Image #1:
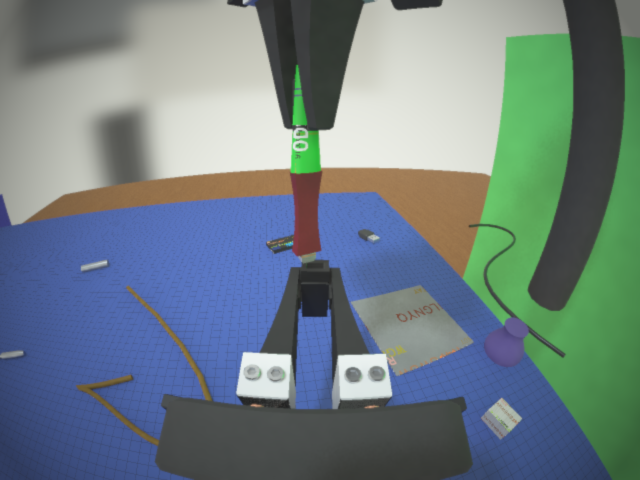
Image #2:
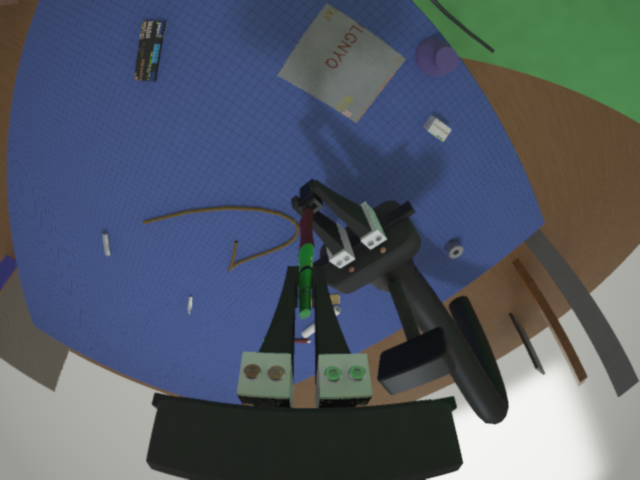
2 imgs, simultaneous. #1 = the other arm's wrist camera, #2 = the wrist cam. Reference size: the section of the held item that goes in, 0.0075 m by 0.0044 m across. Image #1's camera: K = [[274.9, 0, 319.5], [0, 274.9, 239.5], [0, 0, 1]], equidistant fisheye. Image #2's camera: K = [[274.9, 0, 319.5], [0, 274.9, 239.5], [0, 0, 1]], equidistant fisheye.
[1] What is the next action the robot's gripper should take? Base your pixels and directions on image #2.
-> Roll the held item 27 degrees clockwise, as seen from its rear end. Shift the held item 3 mm right and 2 mm towards the camera. Then slide it straight in.

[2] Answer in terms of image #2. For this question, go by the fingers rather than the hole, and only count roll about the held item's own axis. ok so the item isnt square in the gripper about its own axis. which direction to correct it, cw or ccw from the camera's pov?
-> ccw

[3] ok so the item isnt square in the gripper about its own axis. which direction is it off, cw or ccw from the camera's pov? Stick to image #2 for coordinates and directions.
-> cw
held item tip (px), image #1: [307, 260]
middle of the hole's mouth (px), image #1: [315, 265]
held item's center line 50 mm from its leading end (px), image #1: [305, 157]
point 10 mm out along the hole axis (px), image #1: [315, 247]
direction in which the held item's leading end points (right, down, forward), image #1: [-0.01, 0.90, 0.43]
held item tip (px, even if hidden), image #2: [306, 212]
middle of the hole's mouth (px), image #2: [311, 207]
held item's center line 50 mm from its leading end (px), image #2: [305, 258]
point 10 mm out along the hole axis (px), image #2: [311, 215]
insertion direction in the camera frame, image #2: [-0.06, -0.63, 0.77]
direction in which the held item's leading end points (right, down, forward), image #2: [-0.03, -0.62, 0.79]
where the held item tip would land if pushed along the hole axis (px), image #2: [306, 210]
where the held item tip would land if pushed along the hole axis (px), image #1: [307, 264]
